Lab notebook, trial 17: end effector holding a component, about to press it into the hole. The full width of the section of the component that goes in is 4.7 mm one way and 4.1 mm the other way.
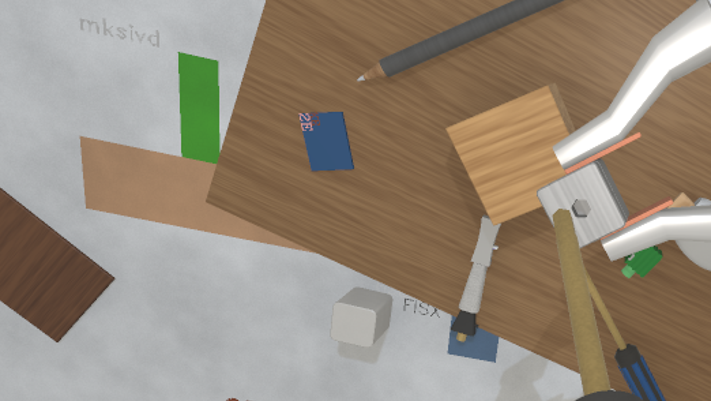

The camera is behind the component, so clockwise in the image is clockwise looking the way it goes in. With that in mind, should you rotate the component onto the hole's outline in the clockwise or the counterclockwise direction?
Rotate it in the counterclockwise direction.

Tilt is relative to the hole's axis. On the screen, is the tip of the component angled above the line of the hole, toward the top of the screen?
Yes

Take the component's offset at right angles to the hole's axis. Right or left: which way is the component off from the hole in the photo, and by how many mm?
Left, 1.0 mm

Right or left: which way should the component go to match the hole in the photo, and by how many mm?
Right, 1.0 mm

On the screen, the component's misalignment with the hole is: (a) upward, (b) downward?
(a) upward

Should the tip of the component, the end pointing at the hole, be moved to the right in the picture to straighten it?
Yes

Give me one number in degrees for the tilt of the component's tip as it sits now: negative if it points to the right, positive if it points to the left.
+12°
